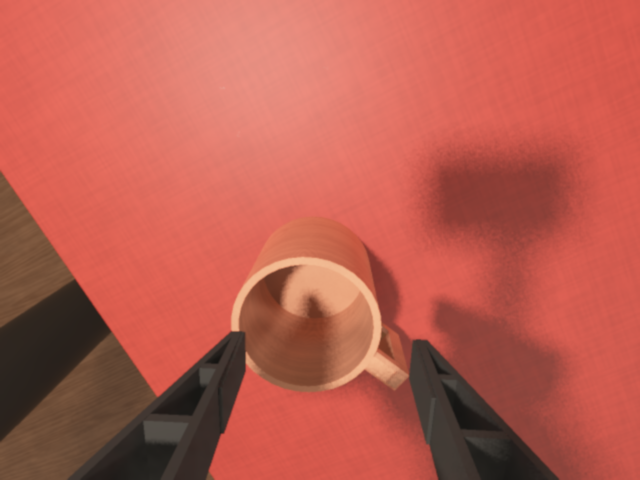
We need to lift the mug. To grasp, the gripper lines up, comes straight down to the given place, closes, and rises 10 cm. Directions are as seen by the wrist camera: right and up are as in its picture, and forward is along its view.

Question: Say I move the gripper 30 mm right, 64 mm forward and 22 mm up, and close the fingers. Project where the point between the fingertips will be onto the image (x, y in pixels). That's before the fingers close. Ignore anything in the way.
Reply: (380, 282)

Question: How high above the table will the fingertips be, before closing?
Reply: 45 mm

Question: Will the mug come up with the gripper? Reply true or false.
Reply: true

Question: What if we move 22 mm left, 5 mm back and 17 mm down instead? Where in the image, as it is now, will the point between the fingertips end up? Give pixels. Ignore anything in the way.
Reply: (269, 403)

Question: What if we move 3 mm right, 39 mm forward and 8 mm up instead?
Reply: (332, 316)

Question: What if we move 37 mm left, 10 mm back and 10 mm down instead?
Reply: (229, 388)

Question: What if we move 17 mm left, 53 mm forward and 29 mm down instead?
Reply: (292, 383)
